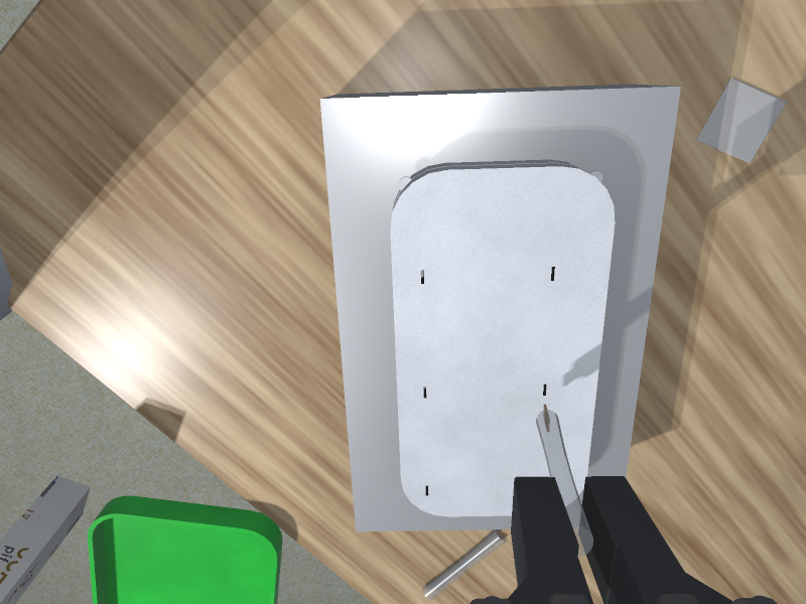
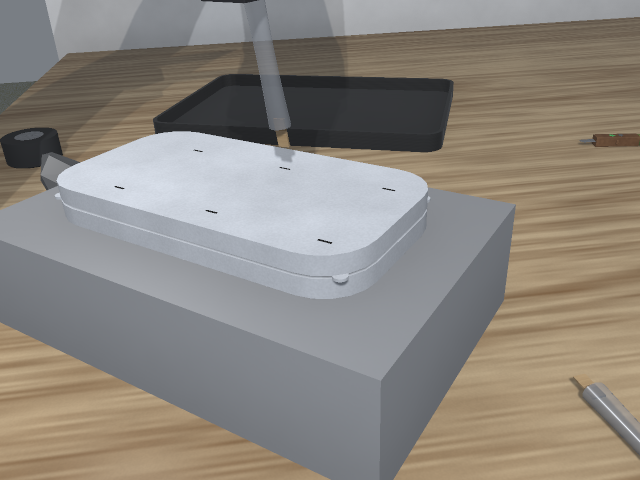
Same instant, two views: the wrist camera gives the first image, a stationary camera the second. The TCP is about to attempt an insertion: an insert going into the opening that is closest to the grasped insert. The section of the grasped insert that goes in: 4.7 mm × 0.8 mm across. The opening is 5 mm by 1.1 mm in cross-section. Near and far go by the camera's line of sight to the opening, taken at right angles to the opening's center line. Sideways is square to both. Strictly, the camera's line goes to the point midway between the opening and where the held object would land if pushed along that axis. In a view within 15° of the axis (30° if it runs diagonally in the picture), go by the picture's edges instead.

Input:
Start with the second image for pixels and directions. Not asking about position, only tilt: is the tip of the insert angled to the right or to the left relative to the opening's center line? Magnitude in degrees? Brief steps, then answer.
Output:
Tip at [284, 146]
50 mm back along its center line: [255, 8]
If it were straight, that would be at [275, 5]
The difference has a component of 19.3 px to the left
At about 2.97 px/mm, that's 19.3 / 2.97 = 6.5 mm
Its rear end leans asin(6.5 / 50) = 7° that way, so its tip points to the right
Answer: 7° right

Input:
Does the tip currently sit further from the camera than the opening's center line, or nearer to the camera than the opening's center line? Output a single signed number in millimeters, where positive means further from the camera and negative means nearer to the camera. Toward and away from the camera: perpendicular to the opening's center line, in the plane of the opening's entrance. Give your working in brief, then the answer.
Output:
The second image: tip at [284, 146], opening at [284, 168]
The first image: tip at [544, 409], opening at [544, 389]
Let g be the gap along the axis, d the offset away from the second image's camera, and s the offset to the right in the second image
s ≈ 0.4 mm
In the second image it looks 8.2 mm out along the axis: 0.93 g + 0.37 d = 8.2
In the first image it looks -2.8 mm across the axis (right is positive): 0.97 d + 0.23 s = -2.8
Solving: g = 10.0 mm, d = -3.0 mm
Answer: -3.0

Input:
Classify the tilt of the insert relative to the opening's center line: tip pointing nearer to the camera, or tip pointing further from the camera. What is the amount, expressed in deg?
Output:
2° further

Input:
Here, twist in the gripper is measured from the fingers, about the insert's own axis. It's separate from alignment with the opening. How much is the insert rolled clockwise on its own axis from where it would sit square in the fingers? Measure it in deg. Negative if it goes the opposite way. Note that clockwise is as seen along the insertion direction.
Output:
-1
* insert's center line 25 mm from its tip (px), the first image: [554, 448]
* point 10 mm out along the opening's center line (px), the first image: [551, 404]
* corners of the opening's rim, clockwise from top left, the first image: [543, 383], [546, 383], [545, 395], [542, 395]
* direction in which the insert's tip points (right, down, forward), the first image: [0.12, -0.29, 0.95]
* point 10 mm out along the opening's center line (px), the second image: [283, 143]
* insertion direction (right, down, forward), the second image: [0.04, 0.88, 0.47]
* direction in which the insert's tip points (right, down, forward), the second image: [0.16, 0.85, 0.50]
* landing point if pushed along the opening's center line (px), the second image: [286, 171]
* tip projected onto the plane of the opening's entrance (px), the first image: [538, 394]

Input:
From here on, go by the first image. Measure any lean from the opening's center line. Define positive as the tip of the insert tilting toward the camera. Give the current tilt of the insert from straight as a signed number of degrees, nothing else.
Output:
-7

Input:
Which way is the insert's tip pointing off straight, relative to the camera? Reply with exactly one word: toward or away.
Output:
away
